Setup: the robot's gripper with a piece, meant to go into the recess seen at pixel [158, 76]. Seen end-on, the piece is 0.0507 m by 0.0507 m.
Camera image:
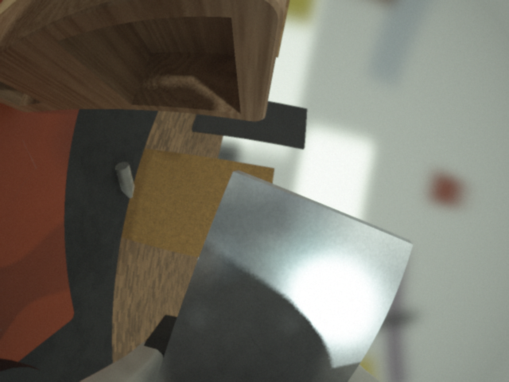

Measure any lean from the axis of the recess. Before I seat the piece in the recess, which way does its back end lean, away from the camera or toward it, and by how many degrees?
Toward the camera, by 3 degrees.
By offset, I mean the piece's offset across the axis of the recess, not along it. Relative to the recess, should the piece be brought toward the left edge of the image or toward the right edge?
It should be brought toward the left edge.
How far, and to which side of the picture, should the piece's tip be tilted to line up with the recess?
13° to the left
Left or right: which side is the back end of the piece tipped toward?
Left
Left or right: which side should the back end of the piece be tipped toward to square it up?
Right
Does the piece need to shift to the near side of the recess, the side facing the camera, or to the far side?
near
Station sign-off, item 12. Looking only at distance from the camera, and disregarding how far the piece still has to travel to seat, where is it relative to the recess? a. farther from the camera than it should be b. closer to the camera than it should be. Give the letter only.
a
